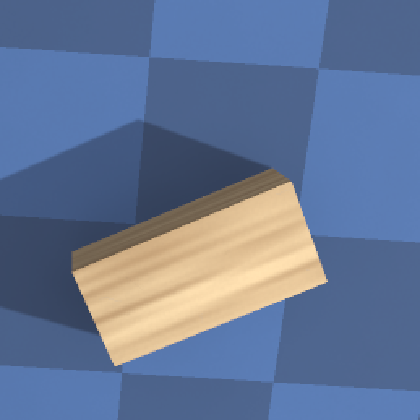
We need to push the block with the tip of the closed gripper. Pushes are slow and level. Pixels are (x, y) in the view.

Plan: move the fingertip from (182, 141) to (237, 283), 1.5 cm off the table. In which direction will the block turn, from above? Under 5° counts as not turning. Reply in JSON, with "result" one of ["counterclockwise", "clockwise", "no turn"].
{"result": "clockwise"}
